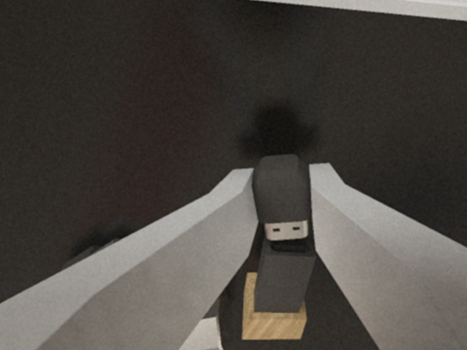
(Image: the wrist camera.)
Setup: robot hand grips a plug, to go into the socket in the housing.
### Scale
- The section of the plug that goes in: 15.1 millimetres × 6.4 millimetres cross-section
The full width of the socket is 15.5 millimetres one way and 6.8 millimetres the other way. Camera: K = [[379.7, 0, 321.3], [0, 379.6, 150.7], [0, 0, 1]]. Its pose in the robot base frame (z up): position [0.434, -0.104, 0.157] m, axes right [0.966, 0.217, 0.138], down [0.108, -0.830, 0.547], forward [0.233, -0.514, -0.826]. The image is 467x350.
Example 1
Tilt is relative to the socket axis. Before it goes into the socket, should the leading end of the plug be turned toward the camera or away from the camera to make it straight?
toward
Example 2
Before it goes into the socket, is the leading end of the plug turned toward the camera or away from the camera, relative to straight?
away
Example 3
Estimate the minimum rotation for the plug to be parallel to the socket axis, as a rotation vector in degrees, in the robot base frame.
[-3, 0, -14]
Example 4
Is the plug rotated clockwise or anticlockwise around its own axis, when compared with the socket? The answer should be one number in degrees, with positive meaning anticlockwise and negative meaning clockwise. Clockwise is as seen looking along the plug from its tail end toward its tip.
-3
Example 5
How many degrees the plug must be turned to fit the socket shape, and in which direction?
3° counterclockwise
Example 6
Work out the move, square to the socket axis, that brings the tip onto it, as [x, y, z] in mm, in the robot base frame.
[2.8, 0.0, -2.8]
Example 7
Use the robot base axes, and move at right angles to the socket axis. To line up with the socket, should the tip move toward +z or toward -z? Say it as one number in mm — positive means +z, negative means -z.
-2.8
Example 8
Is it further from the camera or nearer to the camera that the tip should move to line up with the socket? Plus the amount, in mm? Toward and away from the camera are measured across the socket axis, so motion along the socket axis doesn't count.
Further, 3.4 mm
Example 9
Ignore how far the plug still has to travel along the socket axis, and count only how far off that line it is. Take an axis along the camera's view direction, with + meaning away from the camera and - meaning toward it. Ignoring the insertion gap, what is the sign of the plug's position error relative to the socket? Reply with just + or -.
-
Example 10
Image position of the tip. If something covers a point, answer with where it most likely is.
(287, 232)
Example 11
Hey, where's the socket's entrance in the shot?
(290, 245)
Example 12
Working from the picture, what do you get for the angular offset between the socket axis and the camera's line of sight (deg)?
44°
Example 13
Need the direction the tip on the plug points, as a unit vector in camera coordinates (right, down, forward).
[0.02, 0.80, 0.60]
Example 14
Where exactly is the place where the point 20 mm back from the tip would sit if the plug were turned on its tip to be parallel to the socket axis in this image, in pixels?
(297, 188)
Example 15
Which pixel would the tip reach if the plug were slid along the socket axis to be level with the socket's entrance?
(283, 250)
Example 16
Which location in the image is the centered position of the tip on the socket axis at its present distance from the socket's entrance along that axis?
(294, 227)
